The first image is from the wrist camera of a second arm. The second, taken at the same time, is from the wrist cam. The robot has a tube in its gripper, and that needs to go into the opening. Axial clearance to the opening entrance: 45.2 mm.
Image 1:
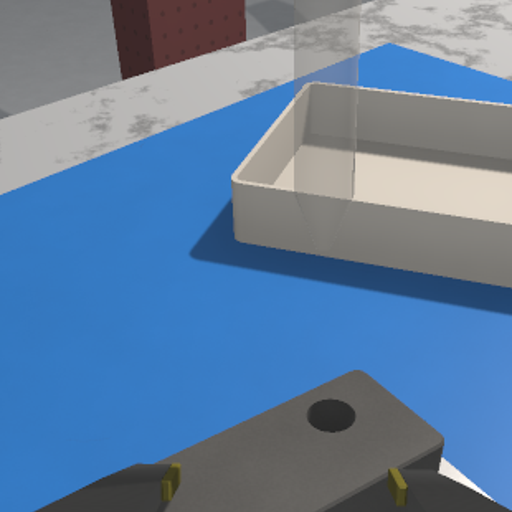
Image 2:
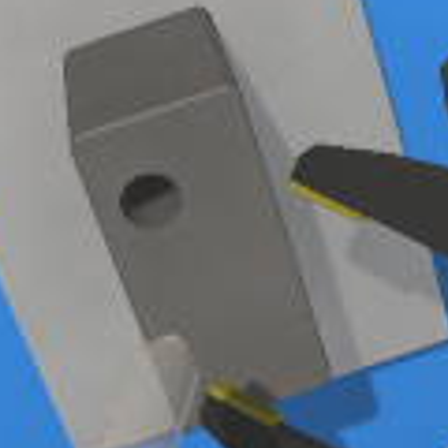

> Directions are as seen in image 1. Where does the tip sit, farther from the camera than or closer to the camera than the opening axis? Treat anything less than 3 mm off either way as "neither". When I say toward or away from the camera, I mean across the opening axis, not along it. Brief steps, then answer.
Image 1: tip at (323, 248), opening at (331, 415)
Image 2: tip at (174, 342), opening at (151, 201)
Let g be the gap along the axis, d the offset away from image 1's camera, and s the offset to the right in image 1
s ≈ -3.2 mm
In image 1 it looks 32.8 mm out along the axis: 0.74 g + 0.67 d + 0.01 s = 32.8
In image 2 it looks -0.6 mm across the axis (right is positive): -0.86 d + 0.5 s = -0.6
Solving: g = 45.4 mm, d = -1.2 mm
Answer: neither
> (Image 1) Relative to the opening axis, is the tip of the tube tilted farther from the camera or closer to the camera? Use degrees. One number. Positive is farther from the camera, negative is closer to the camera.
-16
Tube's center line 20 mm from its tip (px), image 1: (325, 139)
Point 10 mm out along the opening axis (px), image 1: (332, 383)
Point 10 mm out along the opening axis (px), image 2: (155, 225)
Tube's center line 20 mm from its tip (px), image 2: (152, 402)
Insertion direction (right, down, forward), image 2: [-0.04, -0.41, 0.91]
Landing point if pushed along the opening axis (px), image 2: (150, 217)
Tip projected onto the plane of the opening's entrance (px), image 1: (317, 418)
